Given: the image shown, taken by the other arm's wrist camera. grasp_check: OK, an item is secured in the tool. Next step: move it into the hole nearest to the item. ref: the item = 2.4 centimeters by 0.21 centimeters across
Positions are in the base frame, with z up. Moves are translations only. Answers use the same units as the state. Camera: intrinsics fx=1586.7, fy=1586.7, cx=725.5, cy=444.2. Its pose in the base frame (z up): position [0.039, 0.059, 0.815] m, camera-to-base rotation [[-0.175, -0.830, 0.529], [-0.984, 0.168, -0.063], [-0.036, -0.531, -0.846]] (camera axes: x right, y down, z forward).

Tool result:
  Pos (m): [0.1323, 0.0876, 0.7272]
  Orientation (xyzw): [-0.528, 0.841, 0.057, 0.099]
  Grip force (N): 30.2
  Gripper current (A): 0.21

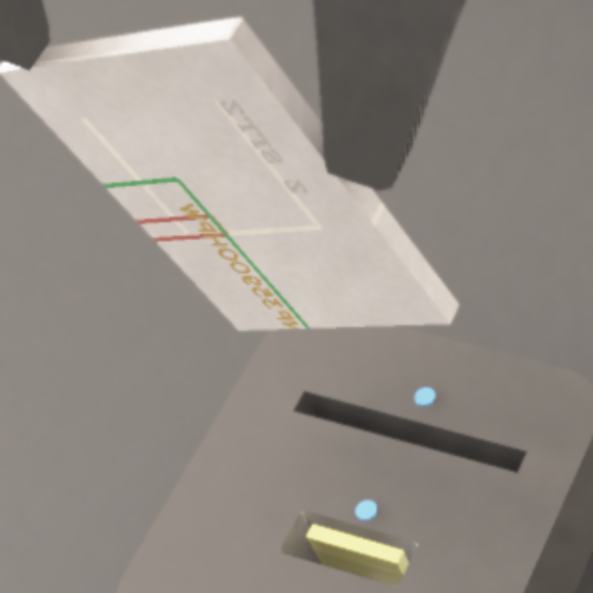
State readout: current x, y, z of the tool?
[0.1323, 0.0876, 0.7272]
